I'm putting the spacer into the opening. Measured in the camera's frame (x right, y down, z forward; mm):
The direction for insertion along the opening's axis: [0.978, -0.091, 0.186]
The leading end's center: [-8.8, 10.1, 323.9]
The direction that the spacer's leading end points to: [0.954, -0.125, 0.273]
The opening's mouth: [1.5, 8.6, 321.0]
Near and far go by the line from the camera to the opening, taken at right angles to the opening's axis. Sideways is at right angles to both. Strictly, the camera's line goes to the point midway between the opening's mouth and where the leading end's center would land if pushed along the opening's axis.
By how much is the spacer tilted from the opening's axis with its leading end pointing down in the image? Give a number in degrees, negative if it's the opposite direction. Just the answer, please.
-2

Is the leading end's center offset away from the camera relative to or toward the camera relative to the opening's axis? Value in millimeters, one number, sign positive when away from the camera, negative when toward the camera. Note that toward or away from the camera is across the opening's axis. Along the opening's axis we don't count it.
+4.8

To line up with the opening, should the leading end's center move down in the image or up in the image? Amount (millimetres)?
up, 0.4 mm

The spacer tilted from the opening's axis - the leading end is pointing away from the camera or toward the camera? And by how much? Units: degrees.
away, 5°
